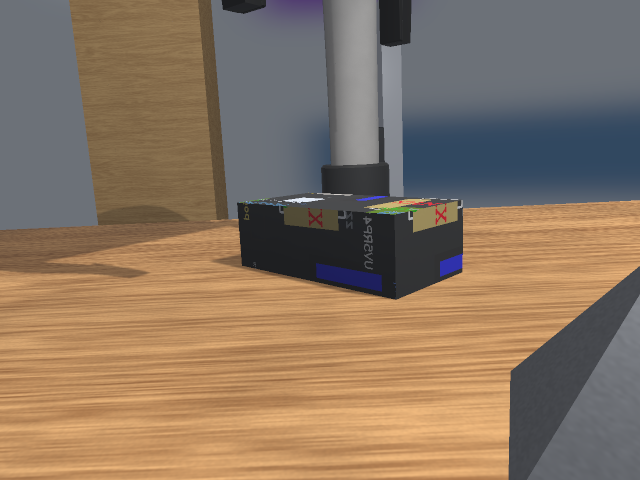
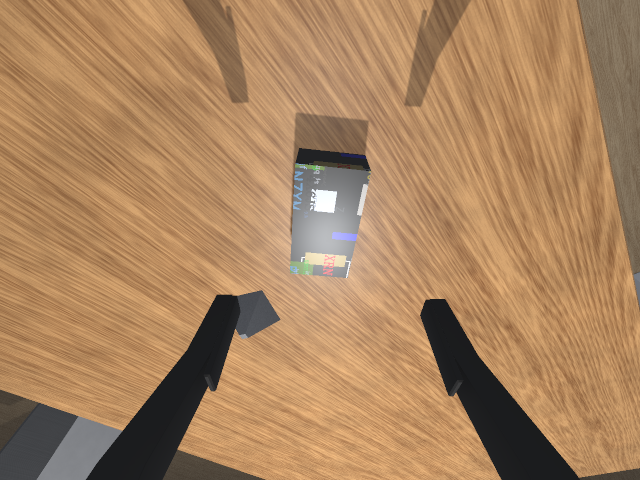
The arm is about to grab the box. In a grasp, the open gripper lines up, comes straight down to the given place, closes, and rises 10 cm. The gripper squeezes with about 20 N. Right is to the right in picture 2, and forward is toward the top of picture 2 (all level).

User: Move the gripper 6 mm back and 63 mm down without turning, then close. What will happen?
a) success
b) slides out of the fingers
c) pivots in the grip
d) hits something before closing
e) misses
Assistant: a

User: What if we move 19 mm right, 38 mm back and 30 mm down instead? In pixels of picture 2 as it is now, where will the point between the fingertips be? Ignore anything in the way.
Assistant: (360, 309)

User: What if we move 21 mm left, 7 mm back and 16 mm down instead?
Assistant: (285, 288)

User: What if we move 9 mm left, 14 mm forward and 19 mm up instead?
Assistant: (305, 320)

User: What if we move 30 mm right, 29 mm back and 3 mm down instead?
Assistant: (393, 343)

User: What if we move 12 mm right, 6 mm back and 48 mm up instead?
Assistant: (379, 458)

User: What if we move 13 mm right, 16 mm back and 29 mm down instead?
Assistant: (354, 283)

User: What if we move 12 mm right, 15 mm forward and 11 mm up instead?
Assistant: (367, 301)
